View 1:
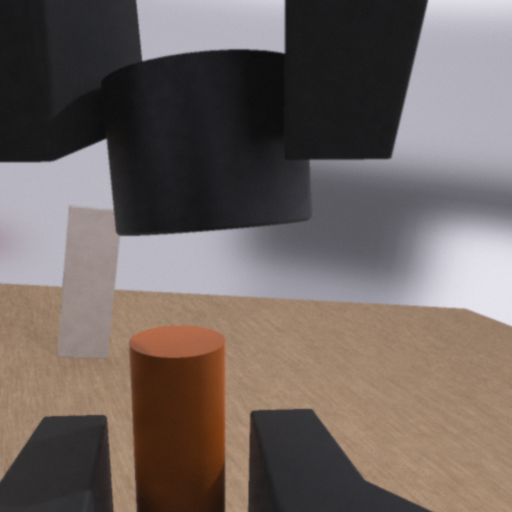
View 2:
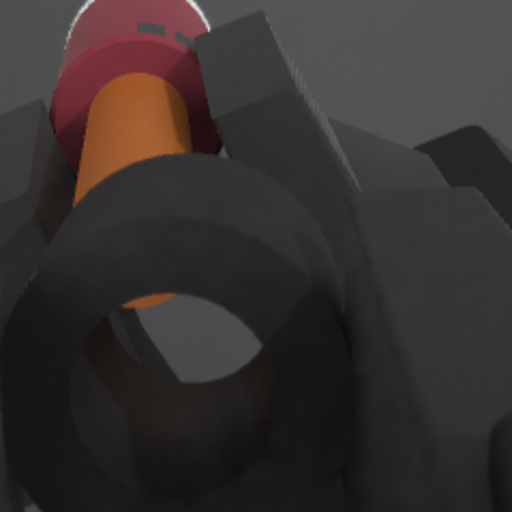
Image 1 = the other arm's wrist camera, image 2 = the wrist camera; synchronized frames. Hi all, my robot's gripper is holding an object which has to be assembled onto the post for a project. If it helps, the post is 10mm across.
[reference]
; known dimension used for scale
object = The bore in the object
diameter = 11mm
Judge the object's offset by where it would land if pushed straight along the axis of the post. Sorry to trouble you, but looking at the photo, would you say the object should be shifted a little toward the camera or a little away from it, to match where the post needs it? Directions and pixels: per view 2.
away

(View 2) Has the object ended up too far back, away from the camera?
No

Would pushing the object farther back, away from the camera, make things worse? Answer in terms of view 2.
No

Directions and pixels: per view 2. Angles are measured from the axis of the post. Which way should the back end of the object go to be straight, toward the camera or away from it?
Away from the camera, by 5°.

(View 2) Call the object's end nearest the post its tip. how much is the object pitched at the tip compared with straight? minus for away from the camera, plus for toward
-5°

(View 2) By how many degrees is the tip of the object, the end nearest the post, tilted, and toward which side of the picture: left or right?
6° to the right

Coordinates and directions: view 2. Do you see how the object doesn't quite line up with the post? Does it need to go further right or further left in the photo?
It needs to go further left.
